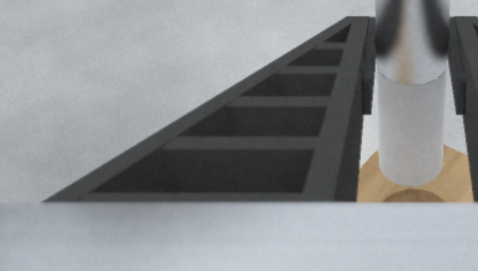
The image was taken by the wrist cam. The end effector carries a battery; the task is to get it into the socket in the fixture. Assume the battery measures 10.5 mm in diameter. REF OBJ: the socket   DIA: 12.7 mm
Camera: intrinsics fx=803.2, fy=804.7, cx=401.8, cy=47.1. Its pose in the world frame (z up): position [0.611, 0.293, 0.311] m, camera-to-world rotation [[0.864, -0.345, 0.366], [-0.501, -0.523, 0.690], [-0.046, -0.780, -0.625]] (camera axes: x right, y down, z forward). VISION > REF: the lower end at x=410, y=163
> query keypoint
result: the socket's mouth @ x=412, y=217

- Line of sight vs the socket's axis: 39°
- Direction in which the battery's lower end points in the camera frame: [0.00, 0.78, 0.62]
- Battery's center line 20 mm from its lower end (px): x=411, y=71
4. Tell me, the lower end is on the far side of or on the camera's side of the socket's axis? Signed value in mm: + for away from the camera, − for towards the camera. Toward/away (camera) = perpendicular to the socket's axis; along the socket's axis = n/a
5.0
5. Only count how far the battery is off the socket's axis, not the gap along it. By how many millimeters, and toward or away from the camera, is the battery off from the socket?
5.0 mm away from the camera.
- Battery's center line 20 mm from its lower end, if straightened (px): x=405, y=71
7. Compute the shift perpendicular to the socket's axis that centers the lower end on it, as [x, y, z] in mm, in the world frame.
[-2.5, -4.3, 0.0]
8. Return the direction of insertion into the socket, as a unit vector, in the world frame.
[0.00, 0.00, -1.00]
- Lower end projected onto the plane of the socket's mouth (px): x=412, y=194
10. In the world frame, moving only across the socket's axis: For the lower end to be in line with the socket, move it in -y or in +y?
-y
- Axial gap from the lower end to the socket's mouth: 7.7 mm
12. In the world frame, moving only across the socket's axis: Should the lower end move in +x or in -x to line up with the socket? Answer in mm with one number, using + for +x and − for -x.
-2.5
